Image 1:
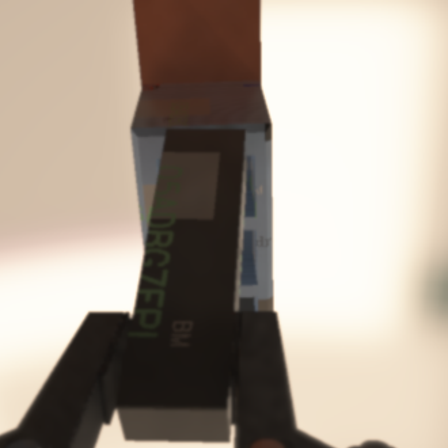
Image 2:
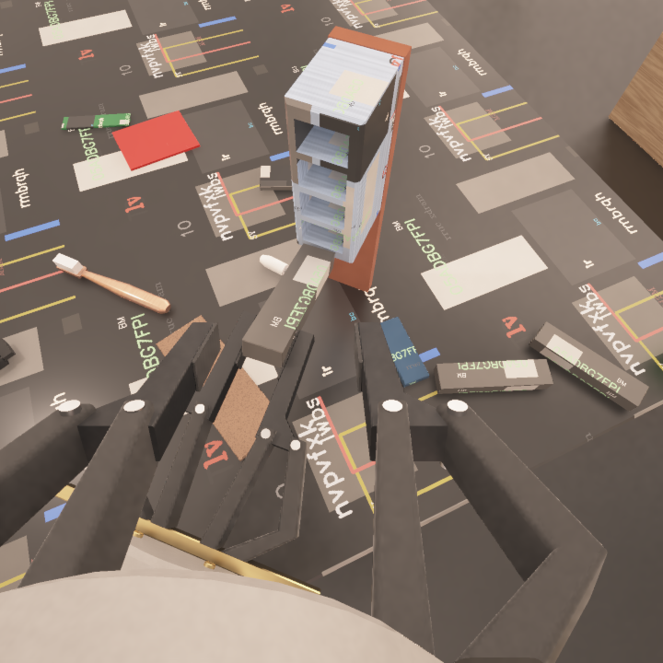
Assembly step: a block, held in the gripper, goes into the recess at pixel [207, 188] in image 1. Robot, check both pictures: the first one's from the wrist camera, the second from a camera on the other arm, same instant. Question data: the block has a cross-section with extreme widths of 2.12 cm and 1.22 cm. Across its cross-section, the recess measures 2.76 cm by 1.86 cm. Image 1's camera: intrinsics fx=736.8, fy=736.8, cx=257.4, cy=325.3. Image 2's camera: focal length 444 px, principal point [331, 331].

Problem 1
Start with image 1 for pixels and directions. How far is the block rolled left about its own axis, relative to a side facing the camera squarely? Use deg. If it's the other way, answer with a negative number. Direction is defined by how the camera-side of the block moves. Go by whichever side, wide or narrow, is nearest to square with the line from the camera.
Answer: 9
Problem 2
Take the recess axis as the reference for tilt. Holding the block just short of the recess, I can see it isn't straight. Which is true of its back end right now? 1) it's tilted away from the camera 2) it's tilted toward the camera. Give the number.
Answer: 1
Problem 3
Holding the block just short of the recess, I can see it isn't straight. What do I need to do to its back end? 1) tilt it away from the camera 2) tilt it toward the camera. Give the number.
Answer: 2
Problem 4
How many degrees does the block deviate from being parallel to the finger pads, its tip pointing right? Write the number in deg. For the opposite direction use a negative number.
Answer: 2
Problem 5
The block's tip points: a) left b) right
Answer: b
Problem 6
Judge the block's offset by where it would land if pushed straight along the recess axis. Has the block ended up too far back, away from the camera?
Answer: No
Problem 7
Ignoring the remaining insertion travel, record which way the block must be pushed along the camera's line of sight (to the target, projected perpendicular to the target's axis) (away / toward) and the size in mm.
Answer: Away, 13.6 mm
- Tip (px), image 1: [207, 147]
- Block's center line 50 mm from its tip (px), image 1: [191, 279]
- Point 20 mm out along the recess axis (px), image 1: [207, 216]
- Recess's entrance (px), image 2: [322, 237]
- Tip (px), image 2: [318, 255]
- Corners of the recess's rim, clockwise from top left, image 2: [301, 219], [343, 234], [342, 254], [302, 239]
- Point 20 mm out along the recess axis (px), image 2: [308, 261]
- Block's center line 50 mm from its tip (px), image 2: [290, 304]
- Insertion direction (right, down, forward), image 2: [0.40, -0.81, 0.42]
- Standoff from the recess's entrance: 4.3 mm
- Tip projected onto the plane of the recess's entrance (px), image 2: [321, 250]
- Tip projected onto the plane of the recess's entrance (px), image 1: [207, 142]
